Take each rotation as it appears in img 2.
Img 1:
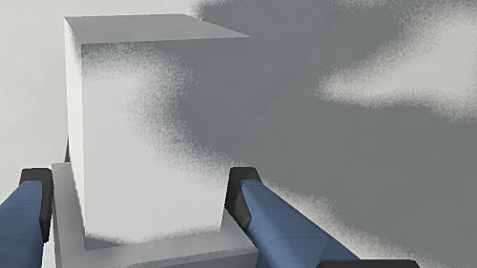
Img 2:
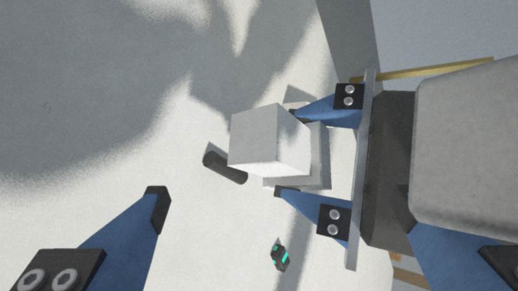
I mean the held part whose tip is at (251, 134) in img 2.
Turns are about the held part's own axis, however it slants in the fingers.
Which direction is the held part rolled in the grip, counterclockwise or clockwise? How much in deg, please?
Counterclockwise, 10.2°
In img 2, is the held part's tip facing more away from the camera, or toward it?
Toward
